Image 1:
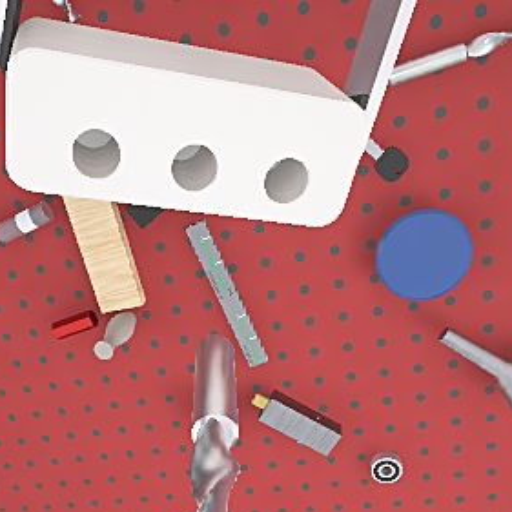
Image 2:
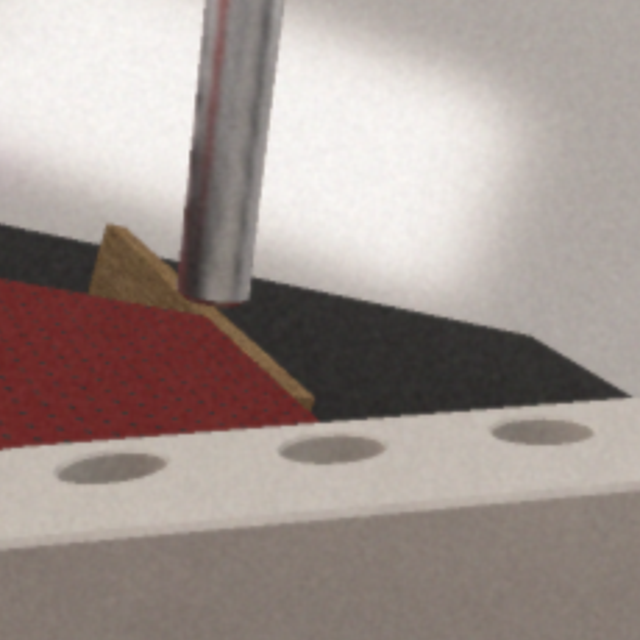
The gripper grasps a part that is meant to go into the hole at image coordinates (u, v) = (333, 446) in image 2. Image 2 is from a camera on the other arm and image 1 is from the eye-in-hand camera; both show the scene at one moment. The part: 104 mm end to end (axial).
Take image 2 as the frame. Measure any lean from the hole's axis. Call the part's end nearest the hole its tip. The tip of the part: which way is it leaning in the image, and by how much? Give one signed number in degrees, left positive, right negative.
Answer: 11.2°

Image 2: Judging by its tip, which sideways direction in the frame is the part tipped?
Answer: Left

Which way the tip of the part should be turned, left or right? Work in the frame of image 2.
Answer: It should be turned to the right.

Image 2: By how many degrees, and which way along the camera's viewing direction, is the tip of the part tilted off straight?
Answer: 4.4° away from the camera

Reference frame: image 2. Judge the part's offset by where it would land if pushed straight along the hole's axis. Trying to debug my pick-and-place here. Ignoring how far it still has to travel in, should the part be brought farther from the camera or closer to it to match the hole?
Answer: Closer

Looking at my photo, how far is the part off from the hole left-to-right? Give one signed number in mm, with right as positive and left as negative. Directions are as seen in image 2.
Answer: -15 mm
